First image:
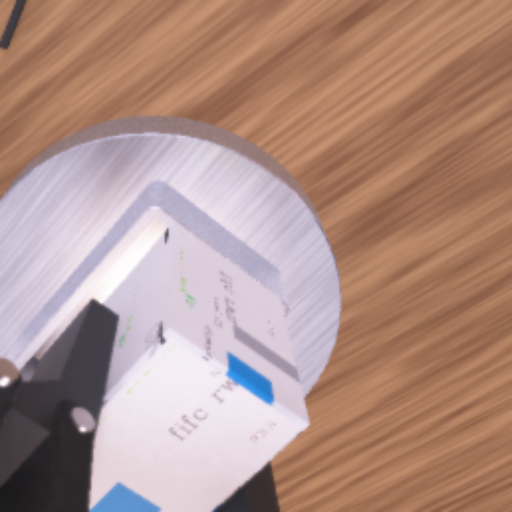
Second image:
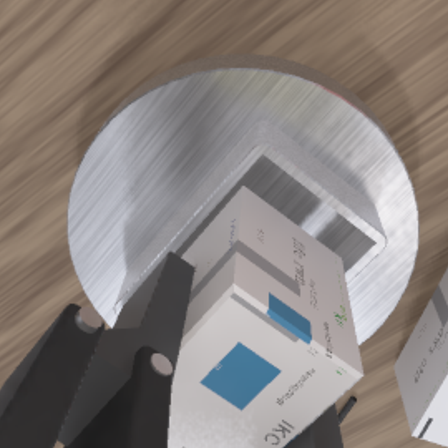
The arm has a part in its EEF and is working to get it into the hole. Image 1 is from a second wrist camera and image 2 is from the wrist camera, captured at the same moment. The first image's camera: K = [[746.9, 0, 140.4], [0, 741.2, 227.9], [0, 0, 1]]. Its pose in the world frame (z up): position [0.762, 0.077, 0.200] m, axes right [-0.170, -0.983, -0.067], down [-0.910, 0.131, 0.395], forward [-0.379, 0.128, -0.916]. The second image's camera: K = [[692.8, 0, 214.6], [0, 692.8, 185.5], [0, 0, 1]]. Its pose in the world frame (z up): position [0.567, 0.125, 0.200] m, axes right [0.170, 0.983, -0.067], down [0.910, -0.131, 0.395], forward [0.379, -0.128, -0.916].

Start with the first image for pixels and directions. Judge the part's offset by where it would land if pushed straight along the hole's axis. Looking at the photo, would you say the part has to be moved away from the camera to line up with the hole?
Yes
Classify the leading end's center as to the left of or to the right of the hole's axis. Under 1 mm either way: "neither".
Right
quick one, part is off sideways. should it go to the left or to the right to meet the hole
to the left
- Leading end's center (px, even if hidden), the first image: (157, 334)
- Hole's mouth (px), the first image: (139, 346)
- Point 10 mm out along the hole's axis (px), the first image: (136, 368)
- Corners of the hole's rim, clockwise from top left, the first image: (154, 217), (277, 310), (126, 457), (10, 380)
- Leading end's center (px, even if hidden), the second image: (228, 291)
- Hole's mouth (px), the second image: (245, 277)
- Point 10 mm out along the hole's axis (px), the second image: (244, 298)
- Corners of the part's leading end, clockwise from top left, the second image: (244, 188), (336, 257), (214, 381), (127, 322)
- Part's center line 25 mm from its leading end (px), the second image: (222, 346)
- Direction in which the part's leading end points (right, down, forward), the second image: [0.08, -0.39, 0.92]
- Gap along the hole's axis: 0 mm
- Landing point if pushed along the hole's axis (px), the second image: (228, 290)
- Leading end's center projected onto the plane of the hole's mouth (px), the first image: (157, 333)
